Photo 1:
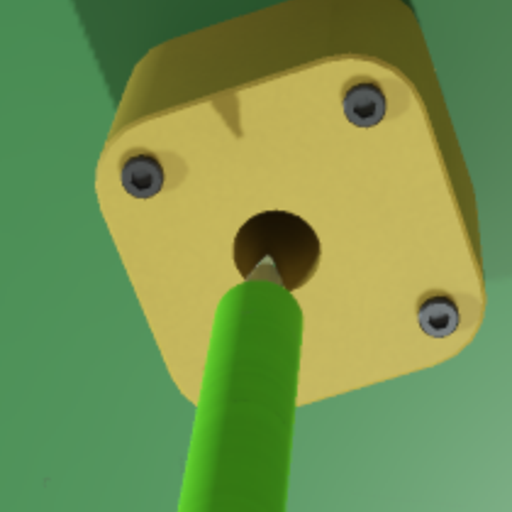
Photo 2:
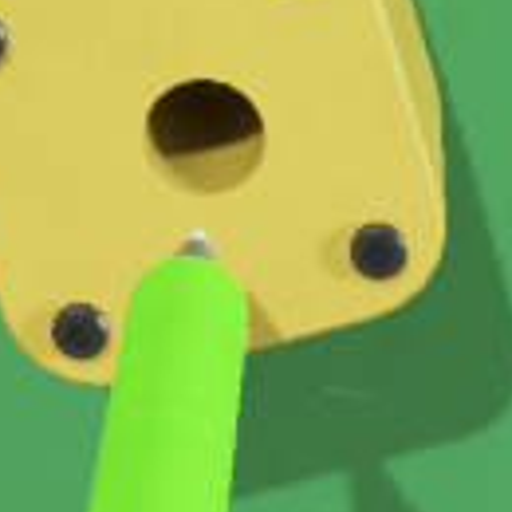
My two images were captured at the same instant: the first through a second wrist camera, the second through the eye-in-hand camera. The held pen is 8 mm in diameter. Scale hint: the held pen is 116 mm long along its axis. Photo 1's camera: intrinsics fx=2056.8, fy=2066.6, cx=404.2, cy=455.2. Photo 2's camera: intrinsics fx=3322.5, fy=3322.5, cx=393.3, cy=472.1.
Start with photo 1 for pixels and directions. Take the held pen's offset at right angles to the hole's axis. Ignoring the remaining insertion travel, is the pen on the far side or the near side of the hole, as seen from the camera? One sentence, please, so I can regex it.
It is on the near side.
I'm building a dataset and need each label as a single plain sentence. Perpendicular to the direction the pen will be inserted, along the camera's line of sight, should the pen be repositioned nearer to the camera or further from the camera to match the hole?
It should be repositioned further from the camera.
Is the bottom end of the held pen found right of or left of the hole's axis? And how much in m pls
0.0008 m left
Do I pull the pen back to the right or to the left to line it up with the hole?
right
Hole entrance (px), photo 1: (276, 251)
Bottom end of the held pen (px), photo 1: (267, 260)
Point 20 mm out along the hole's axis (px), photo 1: (266, 333)
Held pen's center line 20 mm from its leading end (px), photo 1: (255, 347)
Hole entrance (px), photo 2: (204, 137)
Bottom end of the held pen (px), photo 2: (199, 234)
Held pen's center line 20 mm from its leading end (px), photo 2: (182, 344)
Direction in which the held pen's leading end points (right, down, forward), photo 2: [0.00, -0.42, 0.91]
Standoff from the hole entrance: 0.0108 m
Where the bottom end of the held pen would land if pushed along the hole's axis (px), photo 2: (206, 182)
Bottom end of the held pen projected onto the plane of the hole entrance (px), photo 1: (273, 219)
